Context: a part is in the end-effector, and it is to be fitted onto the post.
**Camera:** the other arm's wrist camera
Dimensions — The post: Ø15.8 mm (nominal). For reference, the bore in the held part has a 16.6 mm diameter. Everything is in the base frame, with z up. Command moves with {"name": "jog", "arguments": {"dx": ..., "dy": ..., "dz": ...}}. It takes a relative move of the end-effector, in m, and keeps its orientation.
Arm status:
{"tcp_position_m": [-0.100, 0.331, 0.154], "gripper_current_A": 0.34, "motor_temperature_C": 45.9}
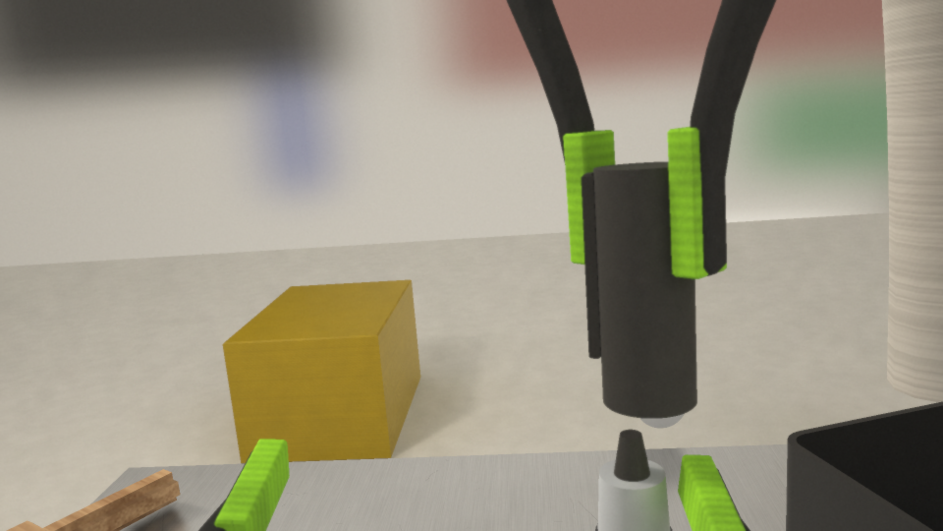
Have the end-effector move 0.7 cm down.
{"name": "jog", "arguments": {"dx": 0.000, "dy": 0.000, "dz": -0.007}}
